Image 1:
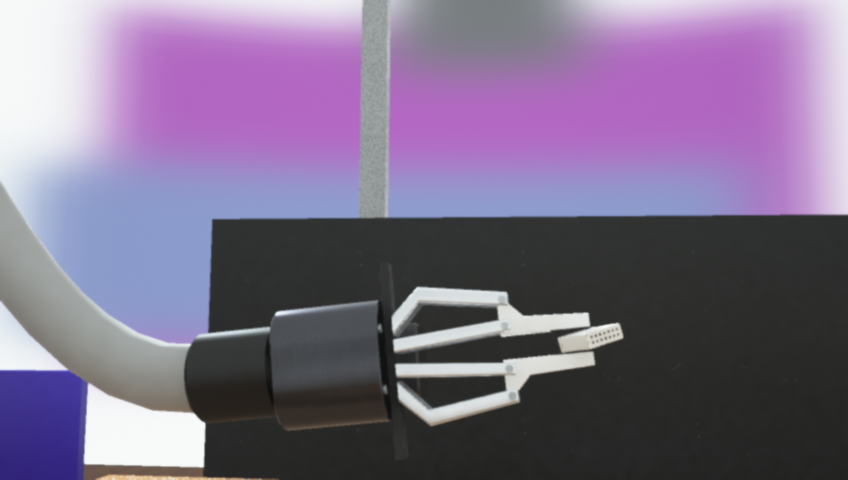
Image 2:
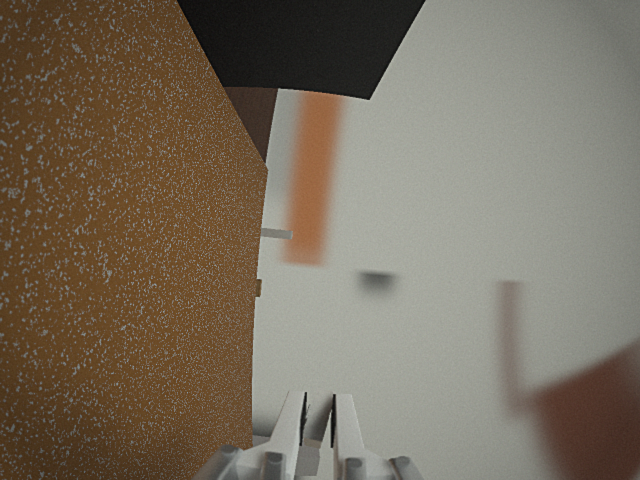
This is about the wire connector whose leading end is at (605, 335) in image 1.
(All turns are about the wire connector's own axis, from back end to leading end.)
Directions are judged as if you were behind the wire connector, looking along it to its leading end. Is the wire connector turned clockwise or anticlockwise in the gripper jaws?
Clockwise

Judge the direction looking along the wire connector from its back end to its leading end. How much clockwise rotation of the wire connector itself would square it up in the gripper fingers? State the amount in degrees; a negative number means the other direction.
-11

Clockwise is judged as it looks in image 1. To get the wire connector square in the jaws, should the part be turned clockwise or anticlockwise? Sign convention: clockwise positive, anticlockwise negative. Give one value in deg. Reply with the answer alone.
11
